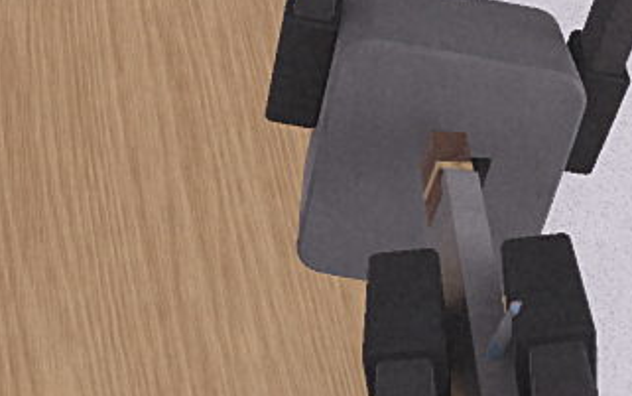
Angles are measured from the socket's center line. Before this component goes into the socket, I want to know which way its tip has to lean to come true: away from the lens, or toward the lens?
Away from the lens

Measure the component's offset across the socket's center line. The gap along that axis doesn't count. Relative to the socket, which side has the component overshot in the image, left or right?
Left

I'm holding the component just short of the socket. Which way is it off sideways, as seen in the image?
Left.

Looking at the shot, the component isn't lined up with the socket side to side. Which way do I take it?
Right

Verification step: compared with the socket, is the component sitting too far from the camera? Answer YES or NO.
NO
